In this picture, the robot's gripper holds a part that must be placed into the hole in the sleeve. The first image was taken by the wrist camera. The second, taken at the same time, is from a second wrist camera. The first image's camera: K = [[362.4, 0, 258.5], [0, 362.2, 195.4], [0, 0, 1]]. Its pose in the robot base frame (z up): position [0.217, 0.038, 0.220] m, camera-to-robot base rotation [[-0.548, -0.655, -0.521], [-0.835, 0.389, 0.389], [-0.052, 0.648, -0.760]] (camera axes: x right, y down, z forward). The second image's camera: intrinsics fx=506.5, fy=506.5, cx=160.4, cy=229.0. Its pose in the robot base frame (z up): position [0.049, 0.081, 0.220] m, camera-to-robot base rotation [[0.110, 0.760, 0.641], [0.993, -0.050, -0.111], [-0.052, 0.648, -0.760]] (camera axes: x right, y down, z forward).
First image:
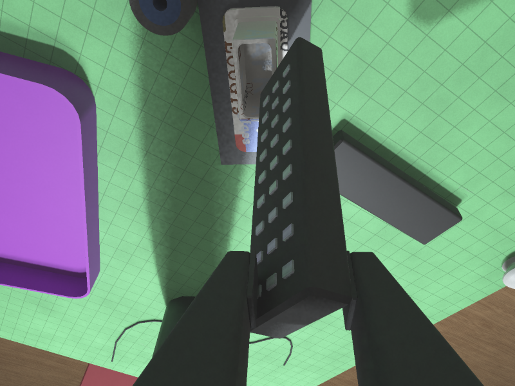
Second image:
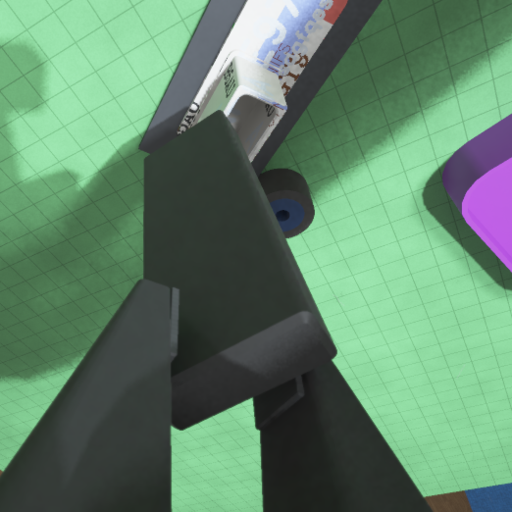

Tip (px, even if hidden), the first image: (289, 72)
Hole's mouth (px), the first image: (256, 83)
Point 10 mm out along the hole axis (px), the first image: (255, 91)
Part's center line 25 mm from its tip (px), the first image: (290, 104)
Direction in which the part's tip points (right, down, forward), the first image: [0.04, -0.78, 0.62]
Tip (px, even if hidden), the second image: (189, 147)
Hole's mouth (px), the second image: (235, 142)
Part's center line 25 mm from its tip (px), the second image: (195, 172)
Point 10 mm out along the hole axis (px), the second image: (237, 155)
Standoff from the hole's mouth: 0.54 cm
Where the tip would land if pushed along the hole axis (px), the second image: (189, 140)
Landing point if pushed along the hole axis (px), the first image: (289, 68)
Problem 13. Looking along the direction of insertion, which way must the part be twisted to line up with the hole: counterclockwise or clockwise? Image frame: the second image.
counterclockwise
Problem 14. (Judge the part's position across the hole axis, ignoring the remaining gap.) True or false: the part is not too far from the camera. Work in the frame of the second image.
True
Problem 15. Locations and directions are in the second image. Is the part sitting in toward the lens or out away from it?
in
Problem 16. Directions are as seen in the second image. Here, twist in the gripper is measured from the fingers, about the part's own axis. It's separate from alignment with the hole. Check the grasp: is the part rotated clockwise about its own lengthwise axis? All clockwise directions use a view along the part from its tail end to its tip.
Yes
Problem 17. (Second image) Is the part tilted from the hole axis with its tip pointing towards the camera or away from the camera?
Away
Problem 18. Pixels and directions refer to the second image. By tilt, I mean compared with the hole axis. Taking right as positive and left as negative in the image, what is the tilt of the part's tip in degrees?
-5.6°
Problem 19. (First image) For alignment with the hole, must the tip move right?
No
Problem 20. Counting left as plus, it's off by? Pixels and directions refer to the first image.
-16.5 mm
